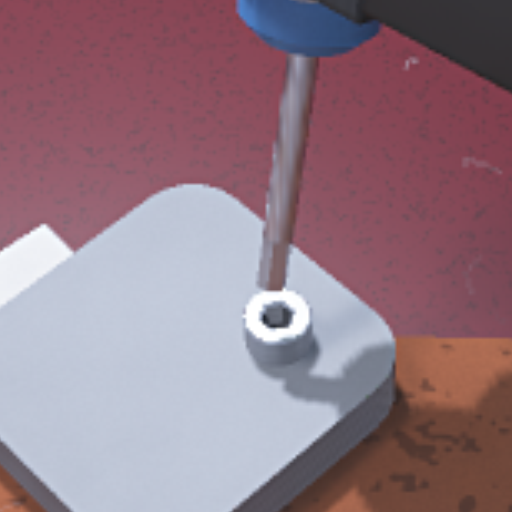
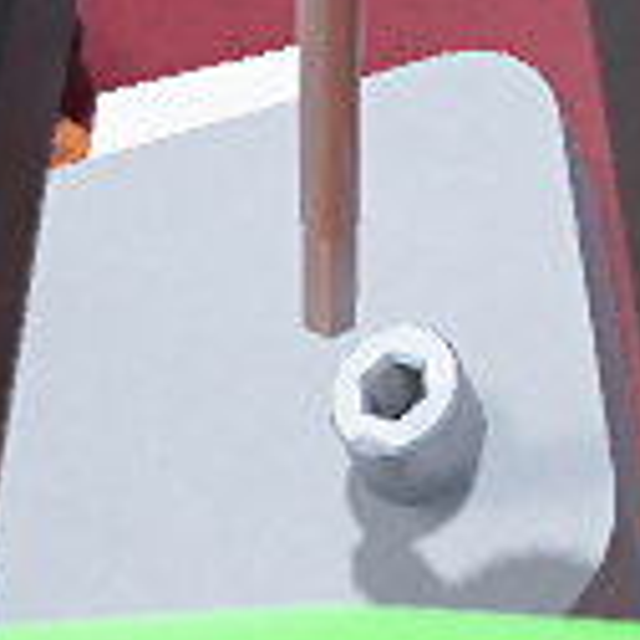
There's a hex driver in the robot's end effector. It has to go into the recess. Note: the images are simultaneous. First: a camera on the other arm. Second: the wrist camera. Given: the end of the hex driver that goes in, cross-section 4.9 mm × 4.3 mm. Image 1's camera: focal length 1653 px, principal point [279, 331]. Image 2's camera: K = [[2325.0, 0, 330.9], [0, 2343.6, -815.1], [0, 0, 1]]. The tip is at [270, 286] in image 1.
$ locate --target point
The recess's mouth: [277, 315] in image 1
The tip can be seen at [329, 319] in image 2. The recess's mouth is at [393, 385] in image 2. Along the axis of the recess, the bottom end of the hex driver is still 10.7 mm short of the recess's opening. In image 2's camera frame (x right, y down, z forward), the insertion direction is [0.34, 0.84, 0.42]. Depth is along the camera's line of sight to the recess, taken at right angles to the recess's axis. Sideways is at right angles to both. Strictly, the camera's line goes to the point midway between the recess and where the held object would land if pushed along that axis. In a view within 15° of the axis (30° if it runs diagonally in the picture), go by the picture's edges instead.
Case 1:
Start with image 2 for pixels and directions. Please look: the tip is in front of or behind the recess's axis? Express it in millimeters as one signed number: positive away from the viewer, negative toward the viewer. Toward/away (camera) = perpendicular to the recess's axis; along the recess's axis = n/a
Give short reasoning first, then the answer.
Image 2: tip at [329, 319], recess at [393, 385]
Image 1: tip at [270, 286], recess at [277, 315]
Let g be the gap along the axis, d the offset away from image 2's camera, and s the offset to the right in image 2
s ≈ -2.0 mm
In image 2 it looks 6.6 mm out along the axis: 0.65 g + 0.76 d + 0.01 s = 6.6
In image 1 it looks -0.6 mm across the axis (right is positive): -0.88 d + 0.48 s = -0.6
Solving: g = 10.7 mm, d = -0.4 mm
Answer: -0.4
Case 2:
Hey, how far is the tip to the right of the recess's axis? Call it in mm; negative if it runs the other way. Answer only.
-2.0
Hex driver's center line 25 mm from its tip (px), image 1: [289, 151]
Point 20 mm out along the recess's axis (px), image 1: [271, 241]
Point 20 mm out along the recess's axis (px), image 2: [309, 226]
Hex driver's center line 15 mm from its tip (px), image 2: [329, 164]
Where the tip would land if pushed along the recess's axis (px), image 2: [374, 402]
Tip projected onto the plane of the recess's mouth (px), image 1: [273, 324]
